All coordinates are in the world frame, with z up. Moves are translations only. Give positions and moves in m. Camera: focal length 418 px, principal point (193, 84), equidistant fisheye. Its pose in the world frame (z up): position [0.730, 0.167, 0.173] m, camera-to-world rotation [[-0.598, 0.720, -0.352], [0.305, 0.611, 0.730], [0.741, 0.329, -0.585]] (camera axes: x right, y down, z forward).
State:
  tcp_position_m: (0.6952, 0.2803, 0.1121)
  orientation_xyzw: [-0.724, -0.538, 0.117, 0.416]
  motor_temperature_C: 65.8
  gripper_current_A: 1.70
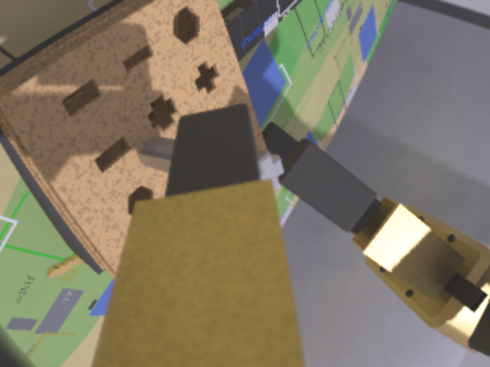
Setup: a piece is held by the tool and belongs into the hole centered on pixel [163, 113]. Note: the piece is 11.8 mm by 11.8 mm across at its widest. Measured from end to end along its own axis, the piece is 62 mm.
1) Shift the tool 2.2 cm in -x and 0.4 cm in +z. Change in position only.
(-0.0220, 0.0000, 0.0040)

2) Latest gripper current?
1.70 A
